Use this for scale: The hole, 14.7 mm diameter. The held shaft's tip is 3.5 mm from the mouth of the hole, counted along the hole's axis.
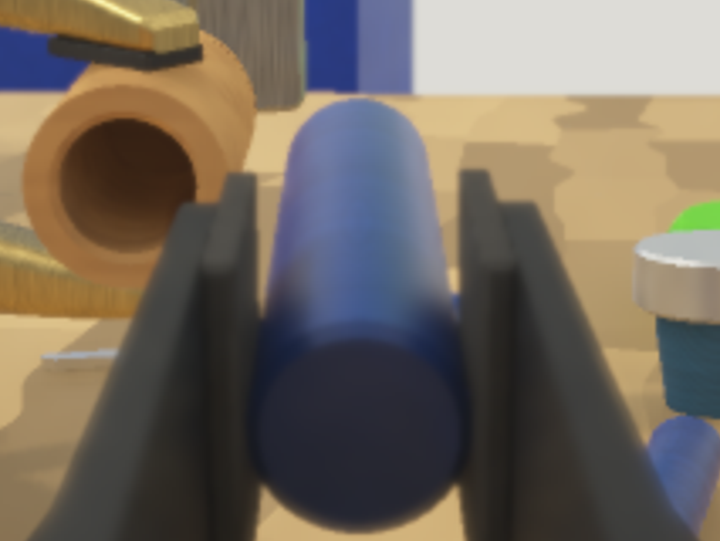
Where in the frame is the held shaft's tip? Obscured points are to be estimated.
(357, 166)

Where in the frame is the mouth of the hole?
(126, 188)

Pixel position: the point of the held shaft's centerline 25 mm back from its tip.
(357, 227)

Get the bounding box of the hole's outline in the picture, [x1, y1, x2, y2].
[57, 120, 195, 255]

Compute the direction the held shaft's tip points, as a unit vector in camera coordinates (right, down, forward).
[0.03, -0.30, 0.95]

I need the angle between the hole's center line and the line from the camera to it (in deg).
16.4

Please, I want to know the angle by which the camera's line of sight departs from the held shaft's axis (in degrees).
12.5

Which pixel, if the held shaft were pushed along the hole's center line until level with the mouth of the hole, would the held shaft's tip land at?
(357, 158)

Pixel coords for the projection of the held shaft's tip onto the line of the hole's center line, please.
(122, 197)

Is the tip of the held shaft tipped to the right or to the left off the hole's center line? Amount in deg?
1.0 deg left

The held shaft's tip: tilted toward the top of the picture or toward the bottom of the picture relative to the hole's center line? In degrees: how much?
1.1 deg down

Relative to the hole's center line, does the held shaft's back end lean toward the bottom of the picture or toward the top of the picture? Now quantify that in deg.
1.1 deg up

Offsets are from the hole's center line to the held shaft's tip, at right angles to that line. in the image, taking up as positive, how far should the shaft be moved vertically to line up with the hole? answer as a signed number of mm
-3.5 mm
